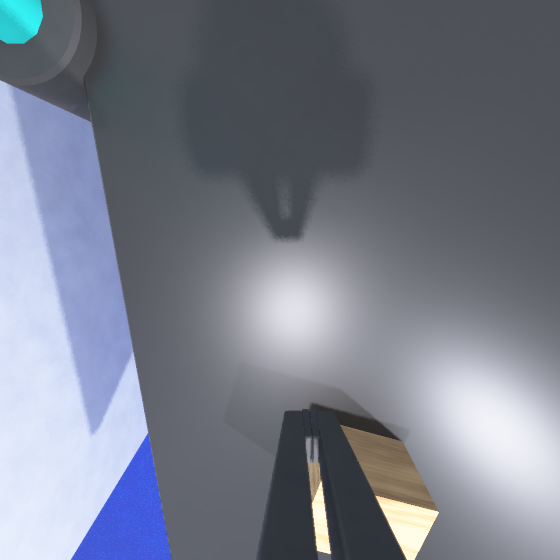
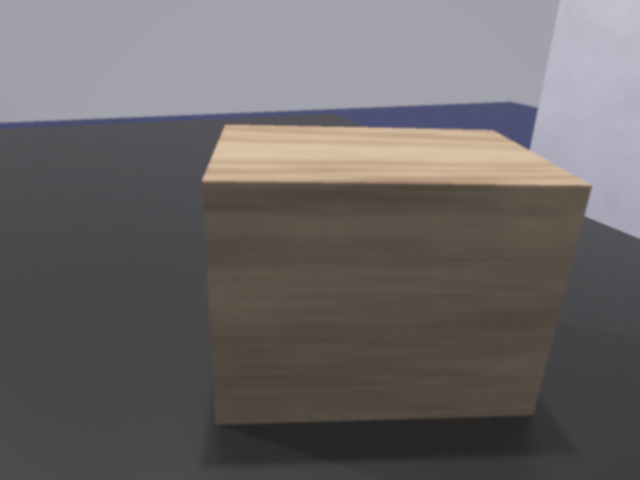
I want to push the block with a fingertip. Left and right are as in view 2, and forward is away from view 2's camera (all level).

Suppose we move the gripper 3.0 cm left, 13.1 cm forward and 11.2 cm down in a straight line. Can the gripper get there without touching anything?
Yes.
